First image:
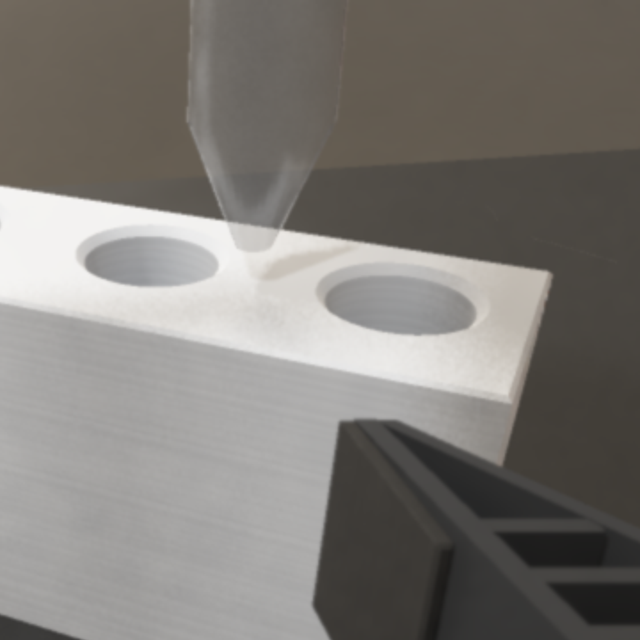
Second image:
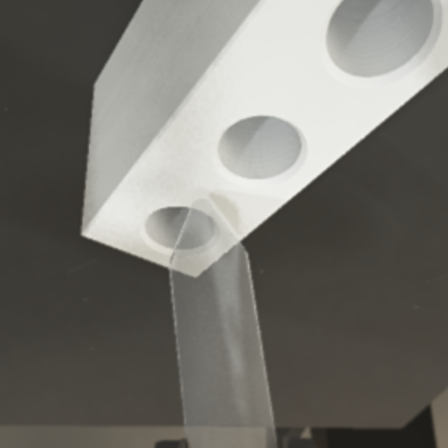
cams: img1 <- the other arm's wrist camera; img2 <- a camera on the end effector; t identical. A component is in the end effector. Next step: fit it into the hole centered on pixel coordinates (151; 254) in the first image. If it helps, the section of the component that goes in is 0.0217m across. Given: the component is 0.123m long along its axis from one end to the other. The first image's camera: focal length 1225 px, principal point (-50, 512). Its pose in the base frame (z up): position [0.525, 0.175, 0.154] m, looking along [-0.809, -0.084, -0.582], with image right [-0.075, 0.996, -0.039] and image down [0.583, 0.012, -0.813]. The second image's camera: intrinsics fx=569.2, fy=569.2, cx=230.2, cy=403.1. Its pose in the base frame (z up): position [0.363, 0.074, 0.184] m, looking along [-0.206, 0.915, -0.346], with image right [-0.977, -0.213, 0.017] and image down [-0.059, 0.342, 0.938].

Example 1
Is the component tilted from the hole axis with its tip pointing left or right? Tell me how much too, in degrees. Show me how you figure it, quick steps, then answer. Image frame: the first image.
Tip at (253, 246)
30 mm back along its center line: (266, 45)
If it were straight, that would be at (275, 50)
The difference has a component of 9.1 px left
At about 7.12 px/mm, that's 9.1 / 7.12 = 1.3 mm
Its tail end leans asin(1.3 / 30) = 2° that way, so its tip points right
Answer: right, 2°
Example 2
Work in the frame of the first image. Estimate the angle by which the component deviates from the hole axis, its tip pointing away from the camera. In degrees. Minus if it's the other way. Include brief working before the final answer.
If it were straight, the component would be seen about 67° from end-on
It's seen about 72° from end-on
Its tail end leans 72 - 67 = 5° away from the camera, so its tip points towards the camera
Answer: -5
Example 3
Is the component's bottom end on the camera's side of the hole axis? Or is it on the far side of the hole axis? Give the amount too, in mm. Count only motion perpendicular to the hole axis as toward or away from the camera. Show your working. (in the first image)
The first image: tip at (253, 246), hole at (151, 254)
The second image: tip at (201, 205), hole at (259, 154)
Let g be the gap along the axis, d the offset away from the first image's camera, and s the offset to the right in the first image
s ≈ 16.2 mm
In the first image it looks 1.6 mm out along the axis: 0.92 g + 0.4 d - 0.02 s = 1.6
In the second image it looks -17.3 mm across the axis (right is positive): 0.91 d - 0.41 s = -17.3
Solving: g = 7.2 mm, d = -11.7 mm
Answer: camera's side, 11.7 mm
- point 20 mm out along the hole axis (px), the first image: (158, 138)
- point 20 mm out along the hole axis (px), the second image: (262, 214)
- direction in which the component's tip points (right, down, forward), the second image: [-0.12, -0.93, 0.35]
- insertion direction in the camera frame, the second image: [-0.02, -0.94, 0.35]
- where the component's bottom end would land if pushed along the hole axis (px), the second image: (201, 185)
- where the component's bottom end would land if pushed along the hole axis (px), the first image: (248, 288)
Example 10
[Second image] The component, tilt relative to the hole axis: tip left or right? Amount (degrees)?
left, 6°
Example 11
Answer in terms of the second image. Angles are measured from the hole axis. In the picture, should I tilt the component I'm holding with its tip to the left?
No
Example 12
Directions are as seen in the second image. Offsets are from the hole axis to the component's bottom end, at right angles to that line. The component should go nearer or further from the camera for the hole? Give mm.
Nearer, 11.2 mm.
